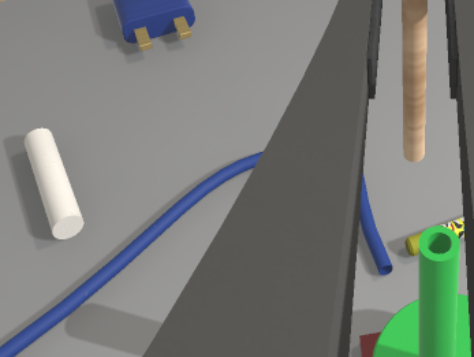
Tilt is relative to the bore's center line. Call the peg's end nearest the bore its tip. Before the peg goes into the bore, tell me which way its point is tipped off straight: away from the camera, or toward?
Away
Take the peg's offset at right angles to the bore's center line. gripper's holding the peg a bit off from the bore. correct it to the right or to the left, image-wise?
to the right
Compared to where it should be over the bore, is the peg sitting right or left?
left
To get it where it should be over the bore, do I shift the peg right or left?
right
